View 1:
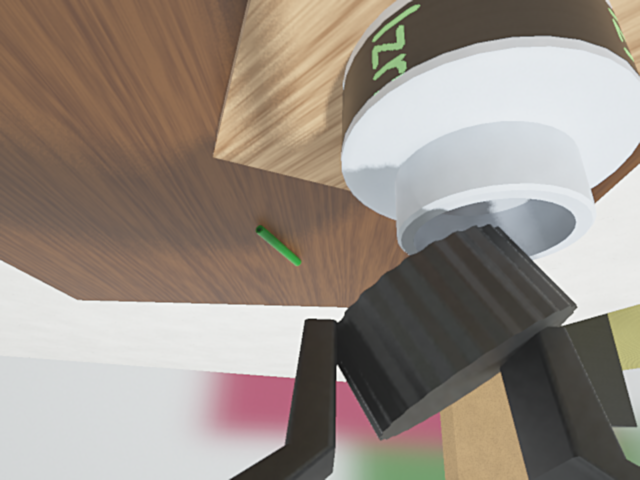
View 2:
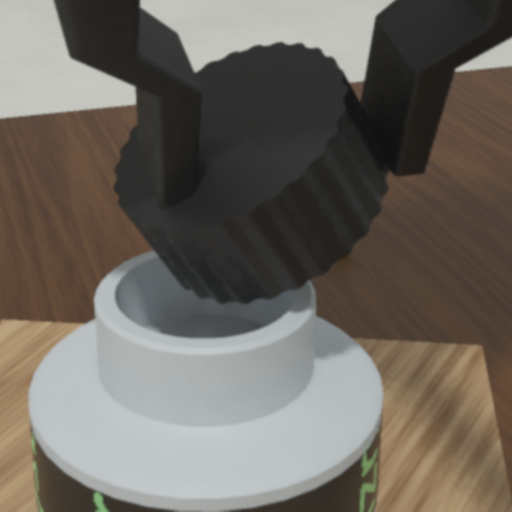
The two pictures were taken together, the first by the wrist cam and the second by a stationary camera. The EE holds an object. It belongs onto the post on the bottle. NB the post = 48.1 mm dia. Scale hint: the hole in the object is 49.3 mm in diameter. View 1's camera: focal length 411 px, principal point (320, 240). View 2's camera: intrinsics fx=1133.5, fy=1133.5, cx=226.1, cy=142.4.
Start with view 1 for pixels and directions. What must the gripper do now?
Tilt the object's back end 32° to the left, pivoting on its leading end. Move the object 19.9 mm to the right and 2.4 mm toward the viewer. Then guide it straight on.
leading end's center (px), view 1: (417, 298)
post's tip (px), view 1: (490, 236)
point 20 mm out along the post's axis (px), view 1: (501, 311)
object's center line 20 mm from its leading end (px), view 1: (466, 362)
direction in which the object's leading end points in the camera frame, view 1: [-0.47, -0.71, 0.52]
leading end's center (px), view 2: (274, 204)
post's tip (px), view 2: (205, 291)
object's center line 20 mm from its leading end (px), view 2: (234, 143)
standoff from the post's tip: 14.7 mm
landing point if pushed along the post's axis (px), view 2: (273, 263)
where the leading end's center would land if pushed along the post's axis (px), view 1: (414, 247)
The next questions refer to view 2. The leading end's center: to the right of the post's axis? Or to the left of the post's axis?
right
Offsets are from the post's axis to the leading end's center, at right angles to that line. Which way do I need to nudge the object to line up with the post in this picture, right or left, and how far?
Left, 15.2 mm
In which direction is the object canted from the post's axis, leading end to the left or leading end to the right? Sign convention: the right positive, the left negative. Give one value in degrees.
26
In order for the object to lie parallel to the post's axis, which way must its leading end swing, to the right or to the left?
left
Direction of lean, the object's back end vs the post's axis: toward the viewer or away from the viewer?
toward
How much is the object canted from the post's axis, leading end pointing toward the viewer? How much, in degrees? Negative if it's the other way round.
-19
